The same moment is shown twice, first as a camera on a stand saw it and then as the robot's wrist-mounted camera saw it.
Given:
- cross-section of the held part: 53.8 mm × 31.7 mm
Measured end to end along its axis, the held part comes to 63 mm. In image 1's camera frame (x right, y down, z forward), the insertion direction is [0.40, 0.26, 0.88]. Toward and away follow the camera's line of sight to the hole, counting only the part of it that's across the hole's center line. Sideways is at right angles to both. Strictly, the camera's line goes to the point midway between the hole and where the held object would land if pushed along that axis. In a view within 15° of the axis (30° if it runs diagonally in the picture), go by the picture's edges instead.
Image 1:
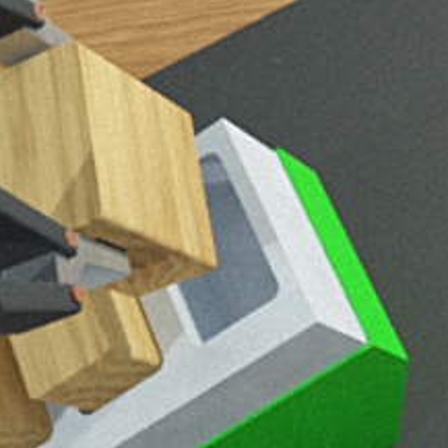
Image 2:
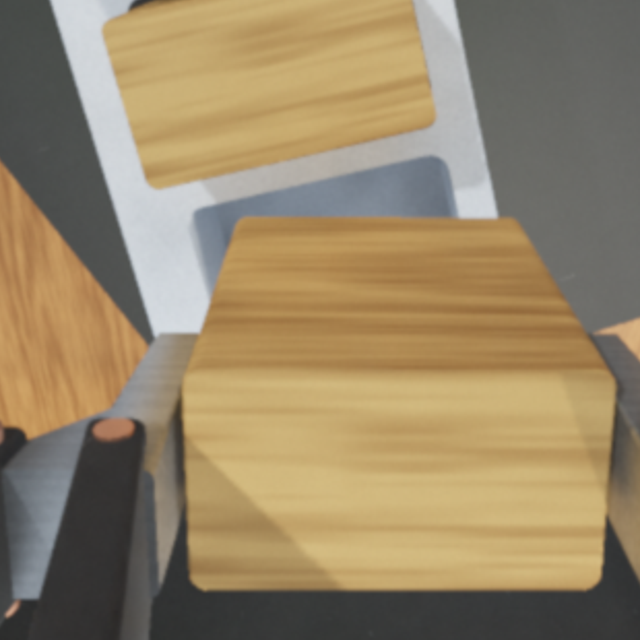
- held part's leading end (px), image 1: [159, 204]
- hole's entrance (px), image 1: [204, 246]
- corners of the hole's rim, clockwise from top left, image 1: [132, 203], [215, 147], [283, 293], [193, 350]
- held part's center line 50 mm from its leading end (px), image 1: [68, 158]
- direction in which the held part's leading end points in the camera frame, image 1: [0.40, 0.26, 0.88]
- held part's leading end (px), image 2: [377, 295]
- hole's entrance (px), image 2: [332, 257]
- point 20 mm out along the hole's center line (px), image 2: [331, 292]
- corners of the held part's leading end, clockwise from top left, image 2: [235, 216], [521, 217], [513, 371], [238, 370]
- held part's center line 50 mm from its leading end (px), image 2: [391, 431]
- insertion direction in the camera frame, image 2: [0.00, -0.25, 0.97]
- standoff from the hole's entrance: 24.2 mm
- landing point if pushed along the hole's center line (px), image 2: [372, 253]
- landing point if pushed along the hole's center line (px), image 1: [197, 223]
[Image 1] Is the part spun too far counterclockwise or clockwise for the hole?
Clockwise
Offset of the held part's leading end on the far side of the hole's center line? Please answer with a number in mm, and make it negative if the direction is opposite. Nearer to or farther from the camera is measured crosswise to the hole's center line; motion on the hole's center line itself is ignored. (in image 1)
6.6
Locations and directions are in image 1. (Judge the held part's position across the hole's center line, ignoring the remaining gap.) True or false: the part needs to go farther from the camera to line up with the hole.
False
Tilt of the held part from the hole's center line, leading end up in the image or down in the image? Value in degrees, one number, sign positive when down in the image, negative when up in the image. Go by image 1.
0
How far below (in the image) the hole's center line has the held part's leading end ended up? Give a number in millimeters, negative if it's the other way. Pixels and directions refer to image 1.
-5.8
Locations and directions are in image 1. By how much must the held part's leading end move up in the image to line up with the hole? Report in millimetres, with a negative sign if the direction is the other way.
-5.8
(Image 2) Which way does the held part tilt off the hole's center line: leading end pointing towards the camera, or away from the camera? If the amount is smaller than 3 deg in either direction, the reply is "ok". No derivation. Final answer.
ok
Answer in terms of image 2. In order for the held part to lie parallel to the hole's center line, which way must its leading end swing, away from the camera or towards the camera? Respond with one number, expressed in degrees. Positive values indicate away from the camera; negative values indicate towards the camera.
0
